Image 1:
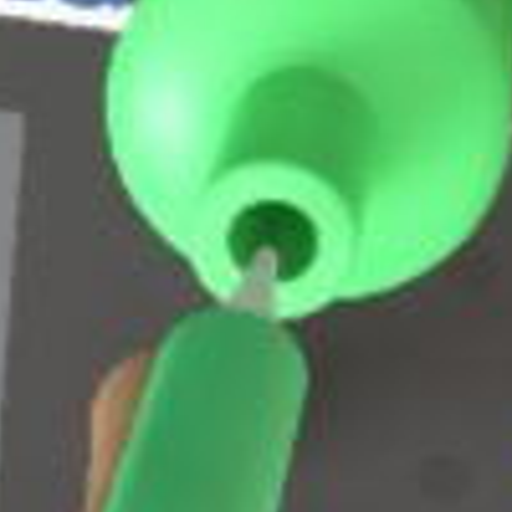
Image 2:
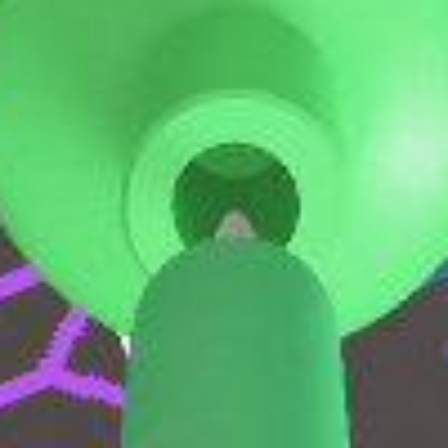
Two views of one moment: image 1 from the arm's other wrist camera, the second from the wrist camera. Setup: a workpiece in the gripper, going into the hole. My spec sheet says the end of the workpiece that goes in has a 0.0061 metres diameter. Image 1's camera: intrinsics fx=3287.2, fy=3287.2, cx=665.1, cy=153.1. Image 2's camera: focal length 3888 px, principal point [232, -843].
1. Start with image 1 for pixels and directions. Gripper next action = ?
It's lined up and straight, so guide it straight in.
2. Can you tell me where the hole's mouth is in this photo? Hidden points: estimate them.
[272, 242]
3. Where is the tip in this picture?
[266, 256]
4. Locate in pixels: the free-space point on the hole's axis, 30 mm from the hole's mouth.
[216, 434]
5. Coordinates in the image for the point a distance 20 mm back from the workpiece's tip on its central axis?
[230, 380]
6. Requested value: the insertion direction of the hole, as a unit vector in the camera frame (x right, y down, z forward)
[0.00, -0.37, 0.93]
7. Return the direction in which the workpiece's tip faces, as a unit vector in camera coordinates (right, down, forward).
[0.00, -0.37, 0.93]
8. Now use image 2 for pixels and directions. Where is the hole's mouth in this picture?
[235, 206]
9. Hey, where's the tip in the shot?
[235, 223]
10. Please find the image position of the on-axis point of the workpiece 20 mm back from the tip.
[235, 345]
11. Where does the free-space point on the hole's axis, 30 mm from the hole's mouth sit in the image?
[235, 393]
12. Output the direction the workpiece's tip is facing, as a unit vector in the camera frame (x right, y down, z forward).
[0.00, 0.00, 1.00]
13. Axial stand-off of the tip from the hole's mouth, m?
0.0027 m
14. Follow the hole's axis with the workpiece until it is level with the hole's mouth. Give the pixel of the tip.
[235, 209]
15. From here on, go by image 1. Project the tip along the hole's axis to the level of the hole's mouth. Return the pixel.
[271, 240]
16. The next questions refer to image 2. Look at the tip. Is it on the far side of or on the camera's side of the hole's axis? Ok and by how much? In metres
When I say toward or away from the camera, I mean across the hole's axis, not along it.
0.0001 m to the far side
